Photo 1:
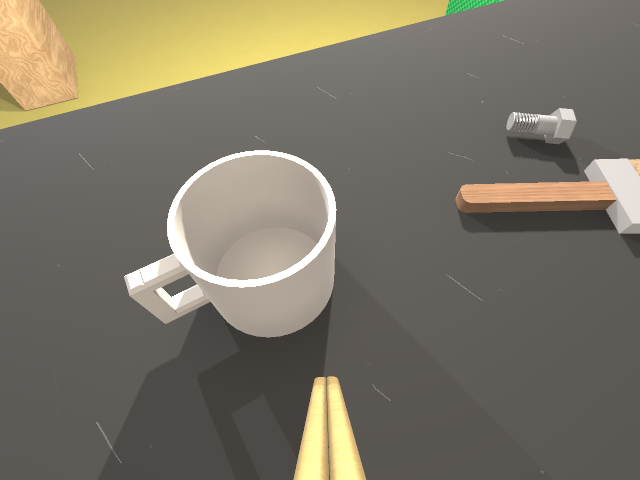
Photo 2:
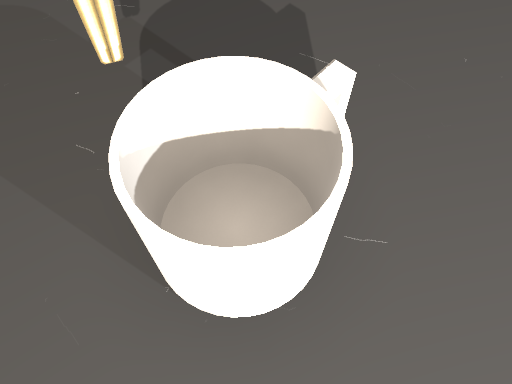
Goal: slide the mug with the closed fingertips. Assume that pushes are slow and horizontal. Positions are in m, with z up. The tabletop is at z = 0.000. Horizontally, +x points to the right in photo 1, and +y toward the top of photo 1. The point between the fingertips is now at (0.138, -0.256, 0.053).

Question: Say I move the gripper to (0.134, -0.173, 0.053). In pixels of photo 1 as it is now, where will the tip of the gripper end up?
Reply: (319, 225)

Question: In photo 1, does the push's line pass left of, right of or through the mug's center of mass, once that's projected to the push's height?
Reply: Right of it

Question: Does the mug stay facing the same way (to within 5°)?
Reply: No

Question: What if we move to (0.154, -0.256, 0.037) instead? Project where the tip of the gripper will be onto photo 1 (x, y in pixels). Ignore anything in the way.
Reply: (360, 386)
